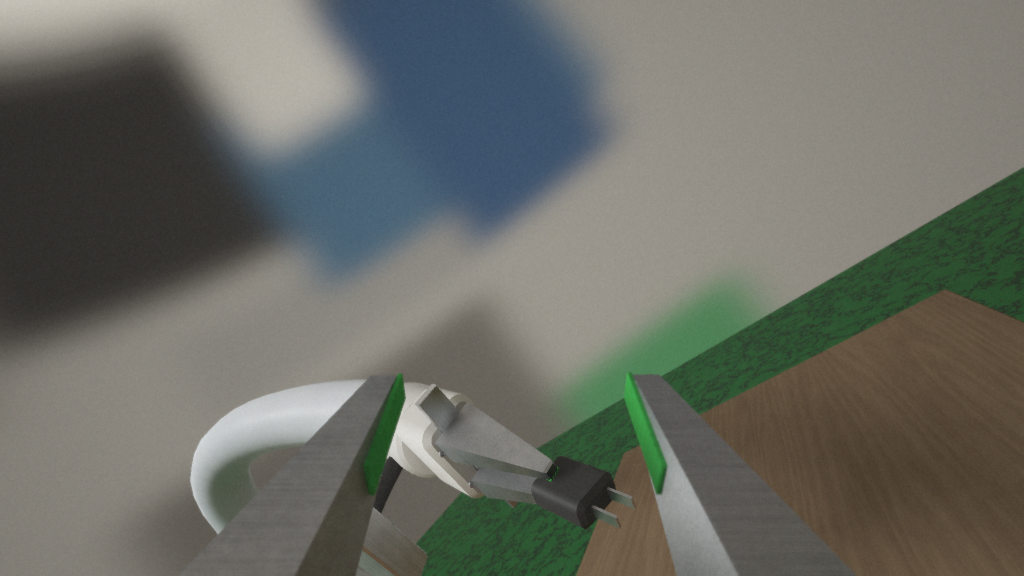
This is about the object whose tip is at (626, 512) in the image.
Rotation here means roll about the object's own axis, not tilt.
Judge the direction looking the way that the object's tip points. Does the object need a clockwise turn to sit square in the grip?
Yes
